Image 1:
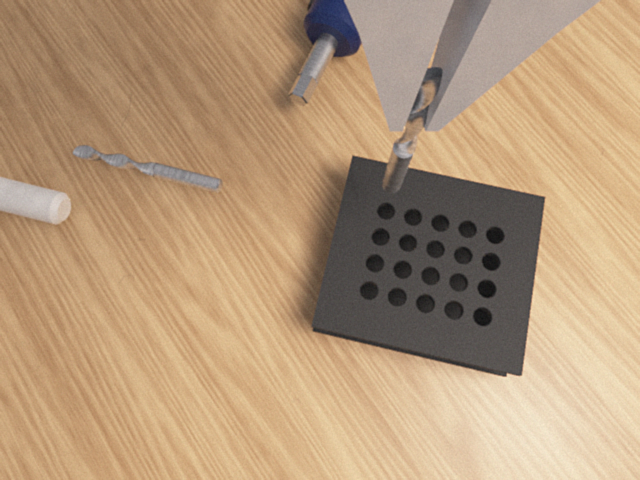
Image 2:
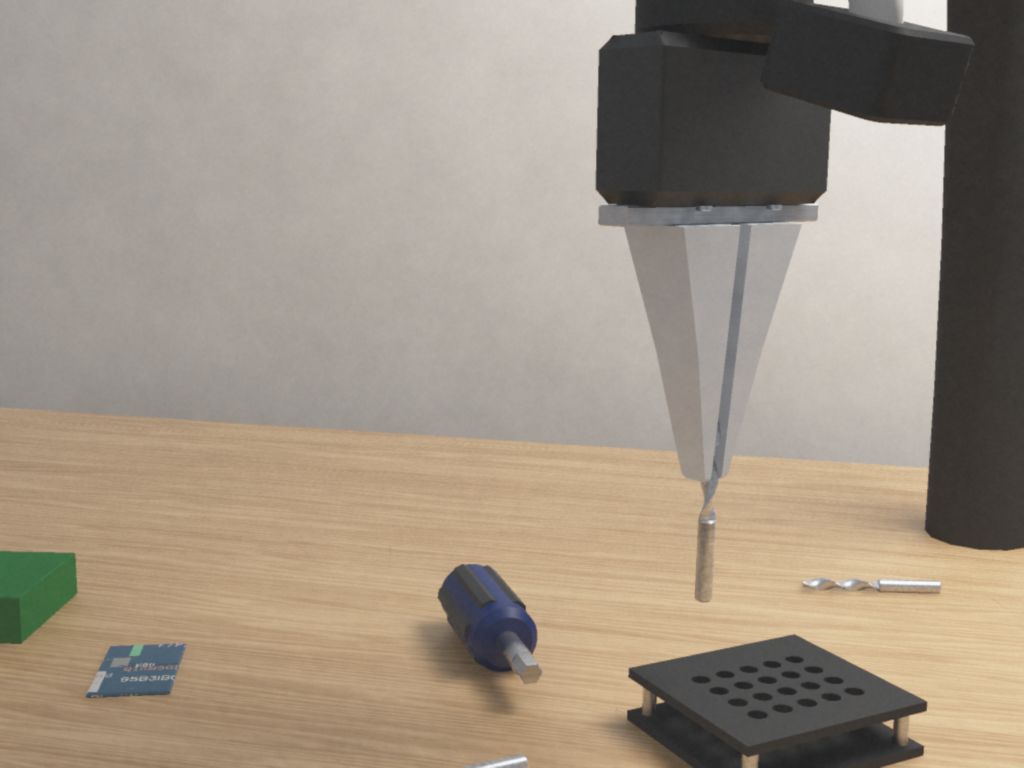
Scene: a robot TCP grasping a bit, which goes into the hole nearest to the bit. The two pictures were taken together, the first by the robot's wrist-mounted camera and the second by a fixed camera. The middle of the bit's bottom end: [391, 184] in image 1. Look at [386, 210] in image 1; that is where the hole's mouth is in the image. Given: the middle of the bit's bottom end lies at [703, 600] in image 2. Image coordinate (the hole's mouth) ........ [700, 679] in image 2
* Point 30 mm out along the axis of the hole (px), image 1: [396, 180]
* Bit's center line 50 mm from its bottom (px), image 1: [418, 104]
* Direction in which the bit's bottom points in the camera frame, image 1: [0.00, 0.26, 0.97]
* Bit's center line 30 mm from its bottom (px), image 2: [707, 513]
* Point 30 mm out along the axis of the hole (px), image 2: [704, 594]
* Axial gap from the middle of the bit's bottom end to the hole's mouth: 28.9 mm
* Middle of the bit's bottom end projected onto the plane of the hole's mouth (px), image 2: [699, 681]
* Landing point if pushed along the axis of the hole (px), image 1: [381, 213]

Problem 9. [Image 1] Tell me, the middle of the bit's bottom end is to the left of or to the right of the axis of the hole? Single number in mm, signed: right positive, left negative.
-1.2

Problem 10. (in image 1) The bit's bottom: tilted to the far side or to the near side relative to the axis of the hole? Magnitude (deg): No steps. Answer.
Far side, 1°

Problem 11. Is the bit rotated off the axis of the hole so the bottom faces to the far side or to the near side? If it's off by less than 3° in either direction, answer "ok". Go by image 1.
ok

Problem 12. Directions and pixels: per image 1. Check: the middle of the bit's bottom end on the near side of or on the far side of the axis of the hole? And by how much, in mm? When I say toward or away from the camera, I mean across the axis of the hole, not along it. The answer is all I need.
Near side, 1.6 mm

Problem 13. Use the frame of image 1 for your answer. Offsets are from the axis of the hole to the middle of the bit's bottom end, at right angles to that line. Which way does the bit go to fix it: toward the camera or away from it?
Away from the camera, 1.6 mm.
